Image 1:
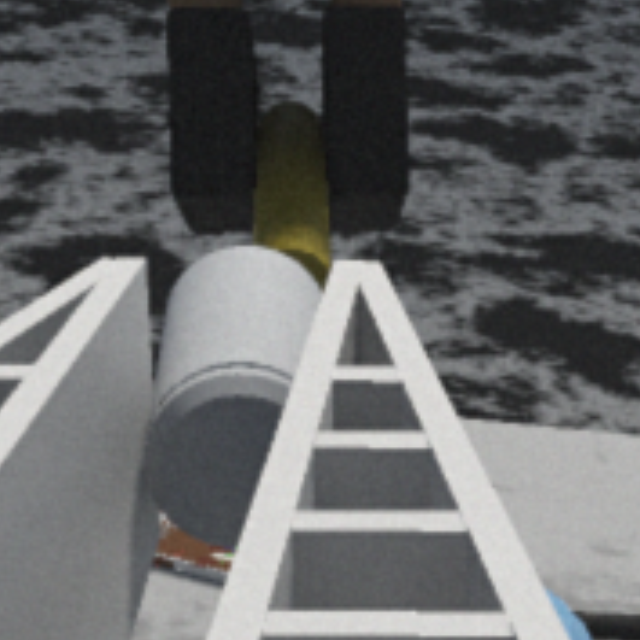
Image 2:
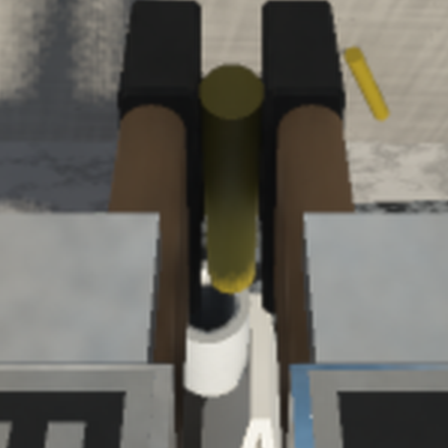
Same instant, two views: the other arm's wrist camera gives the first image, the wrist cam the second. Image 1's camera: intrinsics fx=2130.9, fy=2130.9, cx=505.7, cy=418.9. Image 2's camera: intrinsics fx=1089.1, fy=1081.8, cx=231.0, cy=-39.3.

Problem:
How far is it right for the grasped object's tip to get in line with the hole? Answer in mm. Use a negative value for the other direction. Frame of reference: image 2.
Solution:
-3.0
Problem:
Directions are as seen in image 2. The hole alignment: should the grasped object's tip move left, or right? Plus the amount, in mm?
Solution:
Left, 3.0 mm
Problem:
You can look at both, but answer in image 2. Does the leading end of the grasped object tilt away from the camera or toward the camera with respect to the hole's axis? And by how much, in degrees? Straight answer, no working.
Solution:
0 degrees
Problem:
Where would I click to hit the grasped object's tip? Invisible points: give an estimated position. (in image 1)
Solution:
(292, 287)
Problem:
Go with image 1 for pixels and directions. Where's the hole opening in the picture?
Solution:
(247, 323)
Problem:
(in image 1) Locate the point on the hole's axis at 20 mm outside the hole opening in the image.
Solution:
(251, 234)
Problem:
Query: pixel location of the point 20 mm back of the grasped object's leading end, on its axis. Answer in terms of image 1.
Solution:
(291, 207)
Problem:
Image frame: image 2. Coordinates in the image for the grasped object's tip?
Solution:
(231, 270)
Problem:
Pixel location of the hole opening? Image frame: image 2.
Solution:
(208, 301)
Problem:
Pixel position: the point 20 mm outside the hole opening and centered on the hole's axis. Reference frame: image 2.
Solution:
(205, 240)
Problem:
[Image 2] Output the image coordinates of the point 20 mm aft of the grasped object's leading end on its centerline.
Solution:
(231, 201)
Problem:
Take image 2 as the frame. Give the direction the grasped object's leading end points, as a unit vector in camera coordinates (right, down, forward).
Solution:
[0.00, 0.60, 0.80]
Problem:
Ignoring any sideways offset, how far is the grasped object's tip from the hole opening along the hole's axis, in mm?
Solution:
9.1 mm
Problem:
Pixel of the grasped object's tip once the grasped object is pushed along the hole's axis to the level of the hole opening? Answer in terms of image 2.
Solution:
(231, 296)
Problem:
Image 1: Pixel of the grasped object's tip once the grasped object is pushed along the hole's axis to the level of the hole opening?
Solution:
(292, 331)
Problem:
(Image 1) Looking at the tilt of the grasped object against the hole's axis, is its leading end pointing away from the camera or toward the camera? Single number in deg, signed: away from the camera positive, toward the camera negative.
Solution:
0
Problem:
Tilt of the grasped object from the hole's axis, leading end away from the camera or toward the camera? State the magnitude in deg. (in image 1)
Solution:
0 degrees
